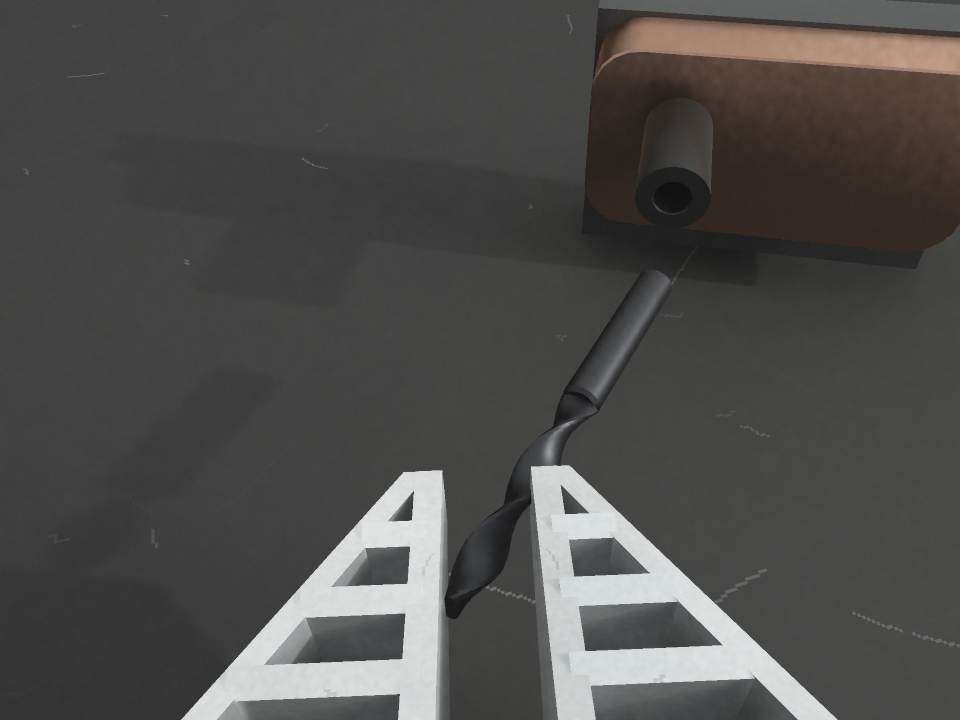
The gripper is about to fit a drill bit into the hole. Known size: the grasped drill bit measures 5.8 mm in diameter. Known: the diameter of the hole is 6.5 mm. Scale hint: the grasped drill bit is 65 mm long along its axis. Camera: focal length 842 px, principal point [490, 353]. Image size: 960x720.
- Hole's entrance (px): [672, 198]
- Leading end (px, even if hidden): [656, 281]
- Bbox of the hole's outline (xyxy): [653, 183, 691, 213]
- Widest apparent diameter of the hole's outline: 38 px
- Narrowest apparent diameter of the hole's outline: 31 px
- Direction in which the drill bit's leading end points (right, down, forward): [0.49, -0.65, 0.58]
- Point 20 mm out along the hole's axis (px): [666, 272]
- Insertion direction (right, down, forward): [0.20, -0.71, 0.67]
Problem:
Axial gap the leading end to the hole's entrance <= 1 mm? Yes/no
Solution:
No
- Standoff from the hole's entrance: 19.1 mm
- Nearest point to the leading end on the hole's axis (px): [666, 268]
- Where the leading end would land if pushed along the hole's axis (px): [663, 211]
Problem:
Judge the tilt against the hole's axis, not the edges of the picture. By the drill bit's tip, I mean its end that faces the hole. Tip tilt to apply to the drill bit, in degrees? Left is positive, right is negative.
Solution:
+18°
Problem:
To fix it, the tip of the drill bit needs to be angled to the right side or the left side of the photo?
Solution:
It needs to be angled to the left side.
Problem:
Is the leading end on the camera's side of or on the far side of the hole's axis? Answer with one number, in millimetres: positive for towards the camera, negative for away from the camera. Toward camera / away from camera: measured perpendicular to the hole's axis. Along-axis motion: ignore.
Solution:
-2.9
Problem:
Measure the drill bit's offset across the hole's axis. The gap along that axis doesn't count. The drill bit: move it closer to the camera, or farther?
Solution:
Closer
